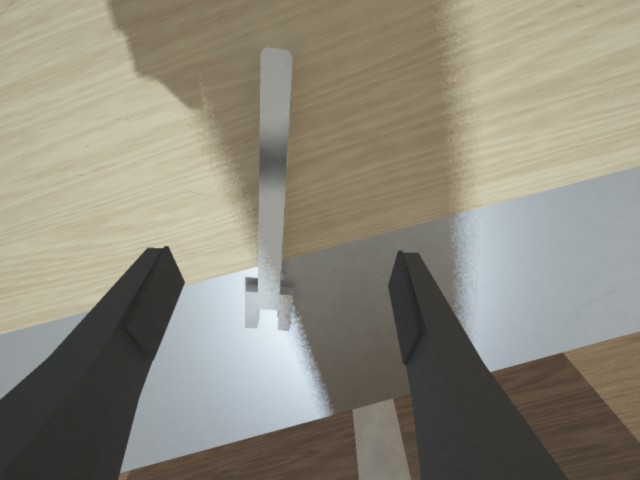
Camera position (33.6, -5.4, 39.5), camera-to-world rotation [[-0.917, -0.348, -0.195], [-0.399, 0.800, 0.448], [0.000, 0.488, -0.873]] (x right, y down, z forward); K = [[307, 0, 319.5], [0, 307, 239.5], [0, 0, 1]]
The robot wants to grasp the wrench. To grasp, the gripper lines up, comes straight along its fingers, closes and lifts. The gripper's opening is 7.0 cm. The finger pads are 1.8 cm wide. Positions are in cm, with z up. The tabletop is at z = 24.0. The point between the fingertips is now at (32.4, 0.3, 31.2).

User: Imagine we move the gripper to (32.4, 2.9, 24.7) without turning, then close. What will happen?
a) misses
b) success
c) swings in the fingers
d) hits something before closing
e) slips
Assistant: b

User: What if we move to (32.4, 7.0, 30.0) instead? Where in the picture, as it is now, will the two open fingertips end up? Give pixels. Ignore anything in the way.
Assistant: (160, 362) and (313, 364)

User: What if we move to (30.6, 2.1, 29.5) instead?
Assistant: (230, 290) and (399, 293)
